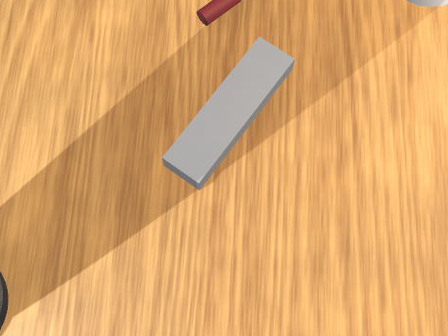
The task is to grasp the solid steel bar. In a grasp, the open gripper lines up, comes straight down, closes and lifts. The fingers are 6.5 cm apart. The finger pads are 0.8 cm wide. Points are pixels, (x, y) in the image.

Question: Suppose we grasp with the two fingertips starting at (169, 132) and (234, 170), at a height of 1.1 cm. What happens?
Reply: It swings in the fingers, since they grip too far from its center of mass.
